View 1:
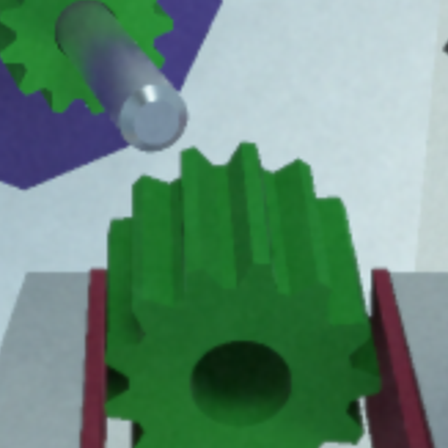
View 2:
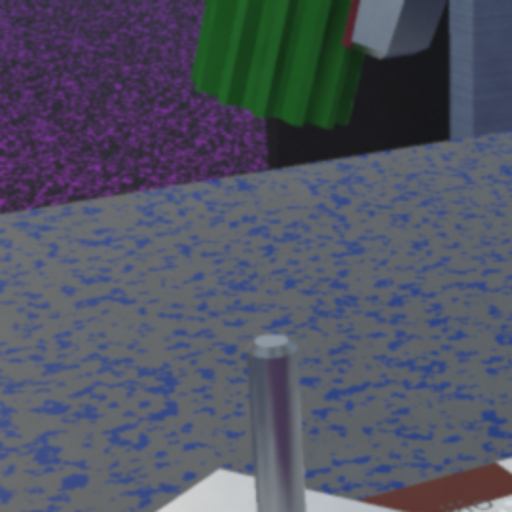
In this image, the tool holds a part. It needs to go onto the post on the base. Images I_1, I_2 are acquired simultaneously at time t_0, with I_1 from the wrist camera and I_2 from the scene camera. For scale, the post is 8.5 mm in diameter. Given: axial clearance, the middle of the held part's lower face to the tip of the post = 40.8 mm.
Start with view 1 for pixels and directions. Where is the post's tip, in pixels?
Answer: (156, 122)
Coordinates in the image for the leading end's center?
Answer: (230, 252)
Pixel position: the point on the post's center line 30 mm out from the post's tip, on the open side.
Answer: (224, 210)
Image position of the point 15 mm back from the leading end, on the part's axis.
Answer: (236, 332)
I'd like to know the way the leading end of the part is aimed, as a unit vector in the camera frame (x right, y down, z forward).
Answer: [0.00, -0.40, 0.91]
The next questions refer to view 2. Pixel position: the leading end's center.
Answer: (270, 100)
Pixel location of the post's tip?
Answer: (271, 340)
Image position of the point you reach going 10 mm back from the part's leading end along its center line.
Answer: (284, 37)
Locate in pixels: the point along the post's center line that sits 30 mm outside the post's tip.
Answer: (260, 166)
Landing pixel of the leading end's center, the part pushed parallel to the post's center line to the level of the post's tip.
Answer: (284, 342)
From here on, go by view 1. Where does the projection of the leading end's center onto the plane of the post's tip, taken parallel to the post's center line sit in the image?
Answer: (136, 125)
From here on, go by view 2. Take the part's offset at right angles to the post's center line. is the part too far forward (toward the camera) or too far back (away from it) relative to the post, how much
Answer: too far forward, 1.2 mm
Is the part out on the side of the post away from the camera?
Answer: No
